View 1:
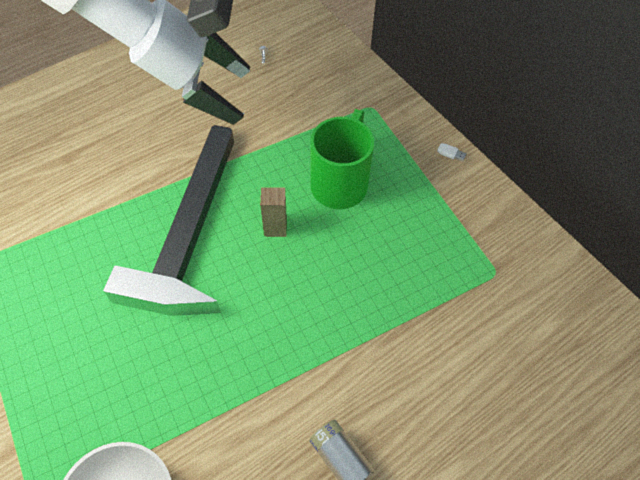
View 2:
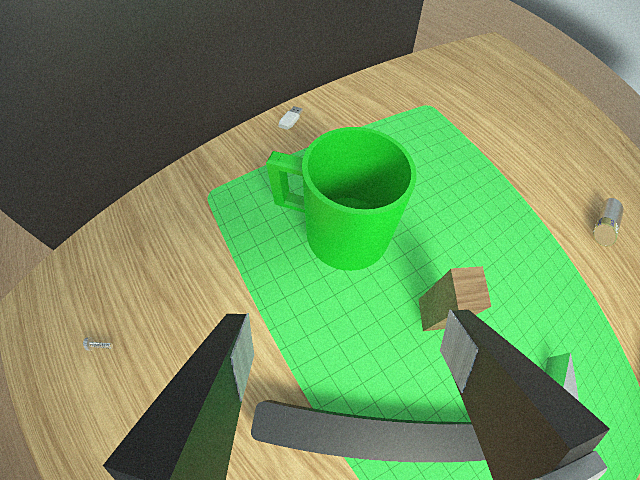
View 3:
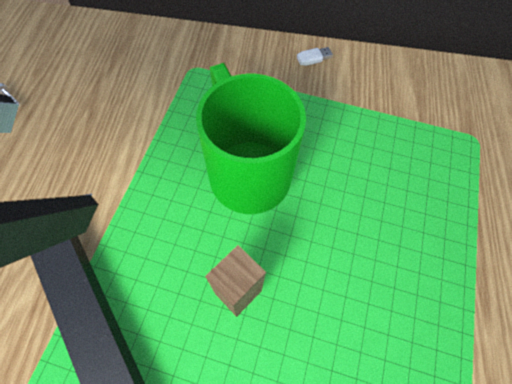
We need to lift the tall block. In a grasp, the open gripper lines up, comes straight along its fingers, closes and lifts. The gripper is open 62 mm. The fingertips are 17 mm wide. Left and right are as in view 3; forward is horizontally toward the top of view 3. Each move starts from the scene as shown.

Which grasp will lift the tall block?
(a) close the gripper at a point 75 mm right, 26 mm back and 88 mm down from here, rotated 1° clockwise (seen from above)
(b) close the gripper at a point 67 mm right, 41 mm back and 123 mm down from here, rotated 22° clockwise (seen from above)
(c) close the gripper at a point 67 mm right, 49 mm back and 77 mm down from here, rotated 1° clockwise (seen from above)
(a)

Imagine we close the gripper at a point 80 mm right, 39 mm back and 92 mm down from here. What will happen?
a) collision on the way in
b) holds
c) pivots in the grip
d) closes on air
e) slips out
b

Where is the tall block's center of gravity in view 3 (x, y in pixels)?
[237, 284]
